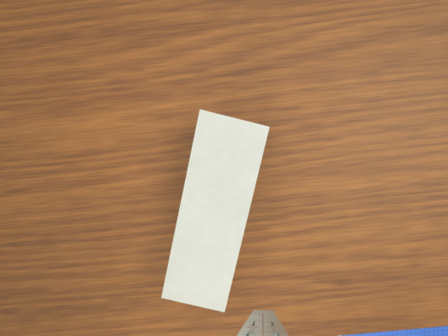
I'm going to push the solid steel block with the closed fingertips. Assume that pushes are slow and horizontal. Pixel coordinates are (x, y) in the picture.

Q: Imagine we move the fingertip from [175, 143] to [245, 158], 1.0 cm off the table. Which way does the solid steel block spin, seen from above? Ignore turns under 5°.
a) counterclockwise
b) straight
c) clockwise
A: c
